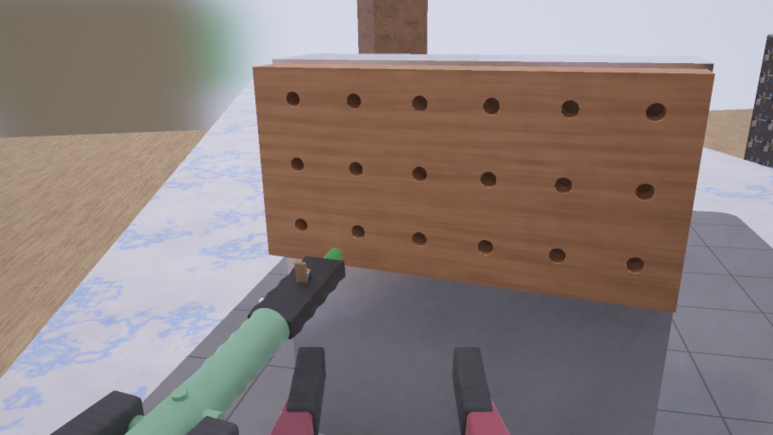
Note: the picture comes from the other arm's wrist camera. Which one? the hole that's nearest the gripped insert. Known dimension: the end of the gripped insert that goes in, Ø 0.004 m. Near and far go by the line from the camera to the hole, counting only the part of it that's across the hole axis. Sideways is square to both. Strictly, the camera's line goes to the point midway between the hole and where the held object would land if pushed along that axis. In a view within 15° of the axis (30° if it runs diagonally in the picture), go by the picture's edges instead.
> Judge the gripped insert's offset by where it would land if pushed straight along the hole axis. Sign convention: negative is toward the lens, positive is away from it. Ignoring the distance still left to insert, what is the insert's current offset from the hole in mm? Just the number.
-3.9
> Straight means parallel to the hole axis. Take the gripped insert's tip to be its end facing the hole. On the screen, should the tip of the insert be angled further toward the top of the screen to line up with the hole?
No
